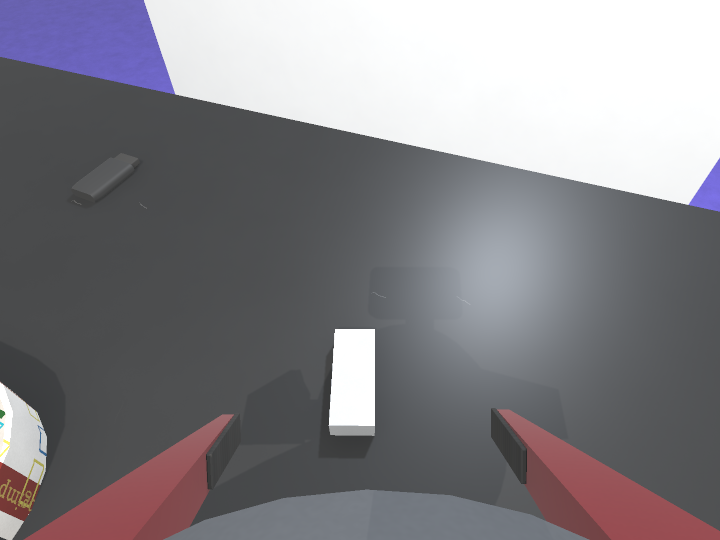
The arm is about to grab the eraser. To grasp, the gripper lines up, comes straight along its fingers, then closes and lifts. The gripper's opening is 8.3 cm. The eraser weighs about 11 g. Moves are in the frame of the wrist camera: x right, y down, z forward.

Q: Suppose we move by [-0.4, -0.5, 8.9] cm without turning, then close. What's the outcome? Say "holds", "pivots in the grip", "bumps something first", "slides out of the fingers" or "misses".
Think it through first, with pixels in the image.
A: Open fingertips: [275, 360] and [435, 357]
Their height above the table: 1.1 cm
Way in: clear.
The fingers overlap it by 0.6 cm from their tips.
Width at the pads: 2.1 cm
Once gripped, the pads press on it head-on.
Weight: about 11 g
Center of mass: [353, 379]
The pads can hold that.
Answer: holds
